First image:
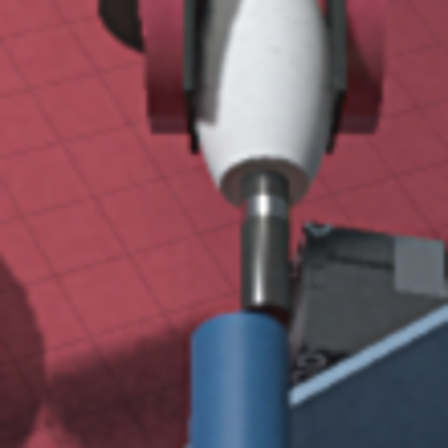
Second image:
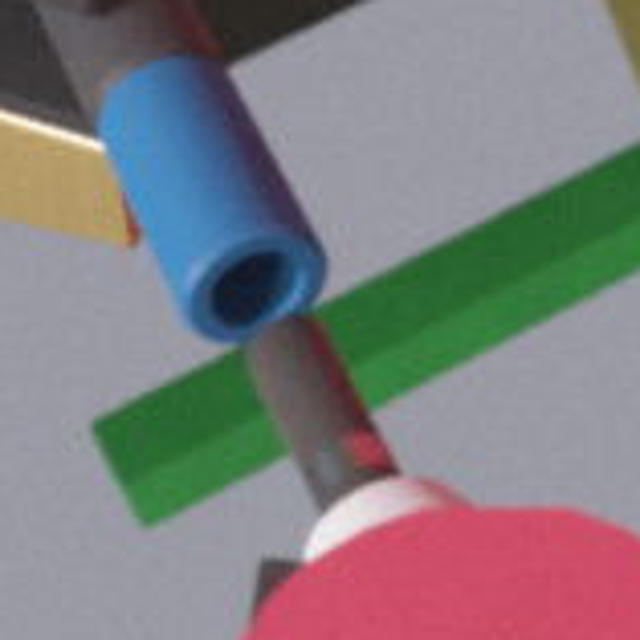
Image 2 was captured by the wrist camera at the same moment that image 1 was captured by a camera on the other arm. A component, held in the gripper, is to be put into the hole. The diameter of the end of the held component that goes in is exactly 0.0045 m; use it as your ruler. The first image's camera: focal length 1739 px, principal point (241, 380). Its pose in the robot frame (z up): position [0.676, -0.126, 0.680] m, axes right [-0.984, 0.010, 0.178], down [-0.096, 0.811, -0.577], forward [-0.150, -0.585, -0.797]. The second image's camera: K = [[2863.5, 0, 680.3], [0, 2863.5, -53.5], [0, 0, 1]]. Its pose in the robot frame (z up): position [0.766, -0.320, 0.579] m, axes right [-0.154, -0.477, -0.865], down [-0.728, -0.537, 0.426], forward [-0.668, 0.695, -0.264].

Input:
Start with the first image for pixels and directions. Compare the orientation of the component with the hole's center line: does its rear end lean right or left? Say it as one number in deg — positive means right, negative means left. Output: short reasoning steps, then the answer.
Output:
Tip at (266, 317)
30 mm back along its center line: (263, 55)
If it were straight, that would be at (263, 55)
The difference has a component of 0.3 px left
At about 10.66 px/mm, that's 0.3 / 10.66 = 0.0 mm
Its rear end leans asin(0.0 / 30) = 0° that way
Final answer: 0
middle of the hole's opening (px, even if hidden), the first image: (241, 337)
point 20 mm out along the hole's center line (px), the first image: (241, 153)
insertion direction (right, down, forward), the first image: [0.00, 0.84, -0.54]
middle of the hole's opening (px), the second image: (257, 290)
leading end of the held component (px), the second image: (285, 345)
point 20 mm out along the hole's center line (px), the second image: (393, 560)
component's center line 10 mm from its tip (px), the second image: (351, 476)
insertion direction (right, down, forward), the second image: [-0.43, -0.56, 0.71]
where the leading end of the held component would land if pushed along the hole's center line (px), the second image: (270, 315)
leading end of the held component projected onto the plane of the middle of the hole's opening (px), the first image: (266, 341)
